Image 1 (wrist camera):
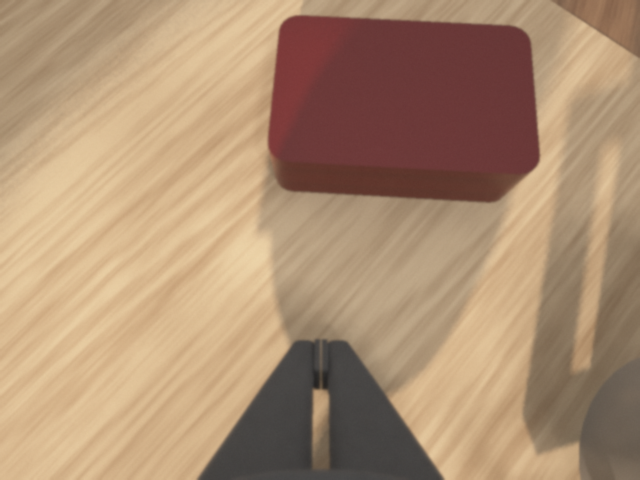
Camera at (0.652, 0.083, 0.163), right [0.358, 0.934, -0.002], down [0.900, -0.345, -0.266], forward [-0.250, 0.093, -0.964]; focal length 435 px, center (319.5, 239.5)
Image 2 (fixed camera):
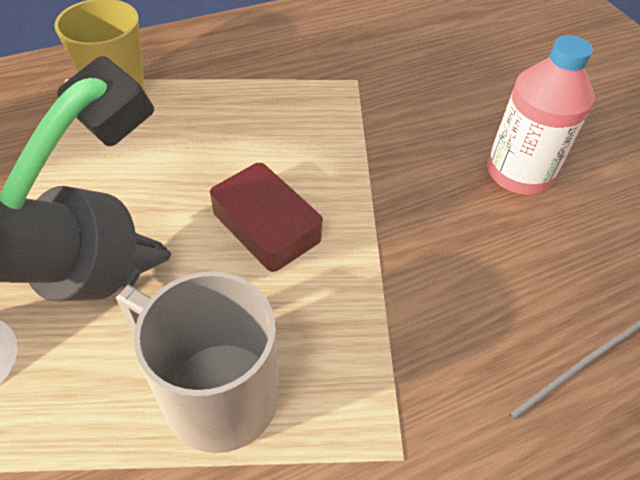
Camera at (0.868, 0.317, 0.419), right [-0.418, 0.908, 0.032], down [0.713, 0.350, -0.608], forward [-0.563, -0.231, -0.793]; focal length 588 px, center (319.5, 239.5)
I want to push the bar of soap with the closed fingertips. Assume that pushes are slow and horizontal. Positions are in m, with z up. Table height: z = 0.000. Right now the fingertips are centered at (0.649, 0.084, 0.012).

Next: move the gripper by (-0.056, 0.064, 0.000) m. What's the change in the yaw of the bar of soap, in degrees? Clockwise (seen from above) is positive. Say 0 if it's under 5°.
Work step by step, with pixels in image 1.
The push goes from (320, 348) to (423, 144).
In image 1, it goes mostly up.
The center of mass is at (397, 111).
The push's line passes right of the center of mass.
Pushing up, right of the center of mass, turns it counterclockwise.
Answer: -14

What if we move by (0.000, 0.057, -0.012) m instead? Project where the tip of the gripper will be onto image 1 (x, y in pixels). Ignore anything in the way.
(462, 293)
